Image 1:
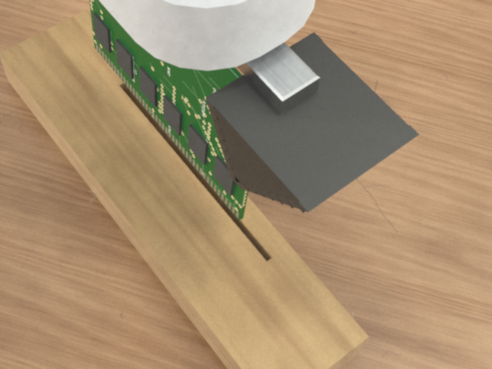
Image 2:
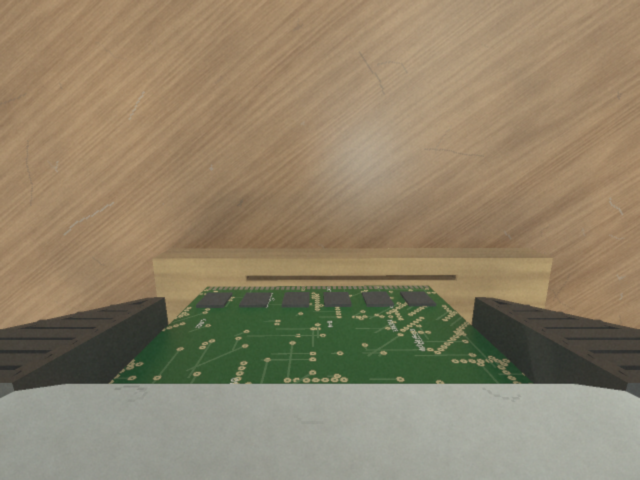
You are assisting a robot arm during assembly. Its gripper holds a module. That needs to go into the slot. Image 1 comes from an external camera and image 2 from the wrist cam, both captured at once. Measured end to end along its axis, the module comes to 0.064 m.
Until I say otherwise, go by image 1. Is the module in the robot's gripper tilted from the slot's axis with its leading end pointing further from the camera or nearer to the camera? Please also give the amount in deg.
1° nearer

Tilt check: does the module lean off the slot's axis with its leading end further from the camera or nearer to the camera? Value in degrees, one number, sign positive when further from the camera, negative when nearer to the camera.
-1

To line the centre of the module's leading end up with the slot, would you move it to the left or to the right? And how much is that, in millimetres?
8.8 mm right

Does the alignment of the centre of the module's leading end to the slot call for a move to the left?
No

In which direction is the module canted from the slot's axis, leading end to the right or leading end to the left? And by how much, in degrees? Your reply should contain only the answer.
2° left

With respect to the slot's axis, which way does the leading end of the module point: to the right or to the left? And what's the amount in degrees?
2° left

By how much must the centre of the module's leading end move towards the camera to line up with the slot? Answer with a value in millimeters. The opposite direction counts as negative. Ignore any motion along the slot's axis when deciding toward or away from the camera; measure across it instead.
10.9

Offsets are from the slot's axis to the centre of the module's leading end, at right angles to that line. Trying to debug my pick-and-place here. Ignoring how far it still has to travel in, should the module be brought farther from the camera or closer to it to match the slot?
Closer
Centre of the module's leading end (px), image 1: [164, 128]
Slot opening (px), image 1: [191, 166]
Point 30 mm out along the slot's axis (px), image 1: [190, 116]
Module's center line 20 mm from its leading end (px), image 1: [164, 93]
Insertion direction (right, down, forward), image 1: [-0.06, 0.50, 0.87]
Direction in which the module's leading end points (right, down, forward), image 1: [-0.10, 0.51, 0.85]
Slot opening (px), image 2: [351, 278]
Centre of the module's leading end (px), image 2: [318, 287]
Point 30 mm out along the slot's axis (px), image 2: [360, 309]
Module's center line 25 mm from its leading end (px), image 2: [319, 313]
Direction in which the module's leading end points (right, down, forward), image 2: [-0.02, -0.18, 0.98]
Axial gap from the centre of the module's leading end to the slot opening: 7.7 mm
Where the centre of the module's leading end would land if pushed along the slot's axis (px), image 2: [318, 281]
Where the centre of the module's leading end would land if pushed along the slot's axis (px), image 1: [165, 140]
